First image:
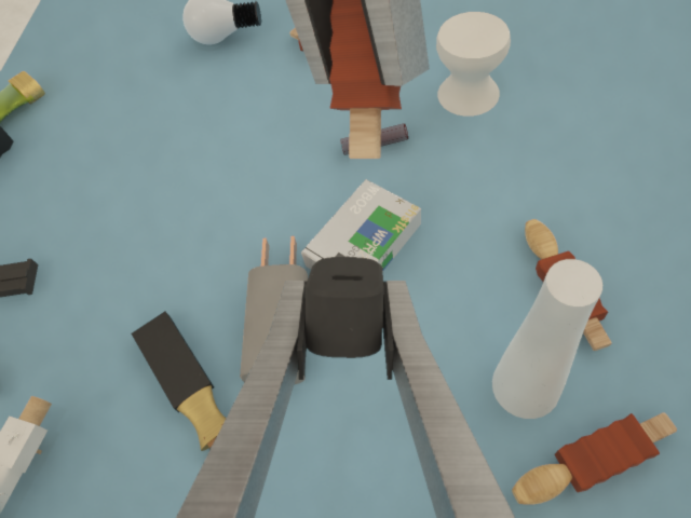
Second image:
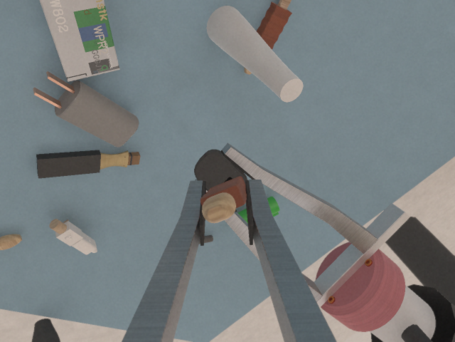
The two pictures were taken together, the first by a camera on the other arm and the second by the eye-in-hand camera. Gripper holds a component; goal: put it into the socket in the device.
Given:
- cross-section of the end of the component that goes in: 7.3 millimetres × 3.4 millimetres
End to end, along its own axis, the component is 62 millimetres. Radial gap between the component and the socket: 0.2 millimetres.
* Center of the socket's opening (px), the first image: x=347, y=277
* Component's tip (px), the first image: x=364, y=158
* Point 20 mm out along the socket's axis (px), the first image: x=348, y=197
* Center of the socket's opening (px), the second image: x=227, y=183
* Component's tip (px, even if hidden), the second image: x=230, y=187
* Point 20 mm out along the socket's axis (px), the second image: x=227, y=191
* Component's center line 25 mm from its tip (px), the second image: x=225, y=195
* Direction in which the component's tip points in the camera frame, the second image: [0.08, -0.08, 0.99]
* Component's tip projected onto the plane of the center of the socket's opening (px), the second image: x=230, y=176
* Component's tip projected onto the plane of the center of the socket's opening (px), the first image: x=362, y=275
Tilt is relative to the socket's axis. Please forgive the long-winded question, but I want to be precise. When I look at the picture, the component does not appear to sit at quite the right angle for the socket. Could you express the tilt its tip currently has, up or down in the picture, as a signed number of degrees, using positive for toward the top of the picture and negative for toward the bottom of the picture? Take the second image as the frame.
-4°
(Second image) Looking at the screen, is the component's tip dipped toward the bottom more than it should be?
Yes
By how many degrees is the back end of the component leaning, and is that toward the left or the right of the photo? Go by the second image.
4°, toward the left.
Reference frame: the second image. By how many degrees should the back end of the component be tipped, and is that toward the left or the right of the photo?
4°, toward the right.
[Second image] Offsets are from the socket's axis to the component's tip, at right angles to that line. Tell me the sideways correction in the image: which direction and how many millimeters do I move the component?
Left, 1.5 mm
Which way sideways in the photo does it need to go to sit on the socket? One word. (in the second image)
left
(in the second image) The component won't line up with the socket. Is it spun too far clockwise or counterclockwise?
It's spun 23° too far clockwise.
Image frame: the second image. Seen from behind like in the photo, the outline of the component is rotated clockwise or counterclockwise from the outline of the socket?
clockwise
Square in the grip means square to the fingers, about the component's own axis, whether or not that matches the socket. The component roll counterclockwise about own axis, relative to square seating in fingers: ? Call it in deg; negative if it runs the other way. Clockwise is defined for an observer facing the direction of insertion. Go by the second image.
+22
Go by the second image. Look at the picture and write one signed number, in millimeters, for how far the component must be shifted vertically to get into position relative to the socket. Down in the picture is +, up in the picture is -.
+3.7 mm
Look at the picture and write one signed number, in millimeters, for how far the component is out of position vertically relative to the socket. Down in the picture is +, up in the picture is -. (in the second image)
-3.7 mm
